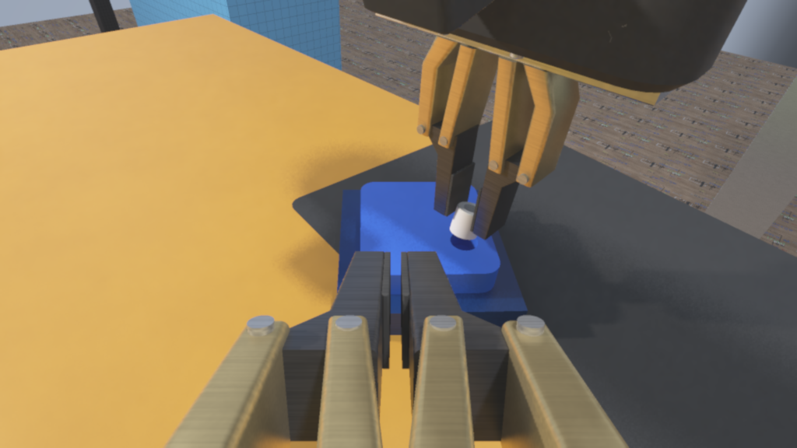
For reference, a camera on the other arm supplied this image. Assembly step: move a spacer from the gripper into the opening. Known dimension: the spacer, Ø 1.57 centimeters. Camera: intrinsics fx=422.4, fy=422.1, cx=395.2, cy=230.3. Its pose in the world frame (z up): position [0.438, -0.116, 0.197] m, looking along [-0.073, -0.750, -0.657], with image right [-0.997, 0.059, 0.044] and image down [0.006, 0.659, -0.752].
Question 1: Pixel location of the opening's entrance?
(464, 241)
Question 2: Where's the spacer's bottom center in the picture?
(463, 231)
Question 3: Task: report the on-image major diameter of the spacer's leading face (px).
28 px
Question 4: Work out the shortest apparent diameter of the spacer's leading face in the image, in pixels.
13 px
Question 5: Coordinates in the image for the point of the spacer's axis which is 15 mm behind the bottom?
(471, 208)
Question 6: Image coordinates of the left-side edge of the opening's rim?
(450, 238)
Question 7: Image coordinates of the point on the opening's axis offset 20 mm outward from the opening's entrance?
(469, 214)
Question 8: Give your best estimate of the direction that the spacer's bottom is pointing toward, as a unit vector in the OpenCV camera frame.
[-0.21, 0.83, 0.51]
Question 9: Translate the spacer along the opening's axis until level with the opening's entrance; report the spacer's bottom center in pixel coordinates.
(461, 243)
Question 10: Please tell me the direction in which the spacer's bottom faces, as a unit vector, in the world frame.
[0.18, 0.16, -0.97]
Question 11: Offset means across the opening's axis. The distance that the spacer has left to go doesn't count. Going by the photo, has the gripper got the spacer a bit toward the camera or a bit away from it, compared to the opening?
A bit toward the camera, 2.5 mm.
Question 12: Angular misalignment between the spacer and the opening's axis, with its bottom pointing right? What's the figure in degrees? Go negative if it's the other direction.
-7.0
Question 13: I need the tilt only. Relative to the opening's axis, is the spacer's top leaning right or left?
Right
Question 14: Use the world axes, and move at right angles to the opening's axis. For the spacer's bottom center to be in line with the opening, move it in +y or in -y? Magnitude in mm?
-y, 1.9 mm
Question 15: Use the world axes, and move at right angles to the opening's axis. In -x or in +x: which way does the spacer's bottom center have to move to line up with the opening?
-x
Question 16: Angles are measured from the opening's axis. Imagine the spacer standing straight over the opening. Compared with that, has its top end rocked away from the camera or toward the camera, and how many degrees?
Away from the camera, 11.8 degrees.
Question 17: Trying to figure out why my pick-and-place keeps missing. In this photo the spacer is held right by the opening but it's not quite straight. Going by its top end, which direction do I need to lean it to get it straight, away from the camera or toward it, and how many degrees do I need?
Toward the camera, 11.8°
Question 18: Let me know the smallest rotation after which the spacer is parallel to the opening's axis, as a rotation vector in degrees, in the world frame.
[-9, 10, 0]
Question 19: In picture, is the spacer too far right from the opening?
No
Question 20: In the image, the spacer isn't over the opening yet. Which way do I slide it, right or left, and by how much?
Right, 1.4 mm
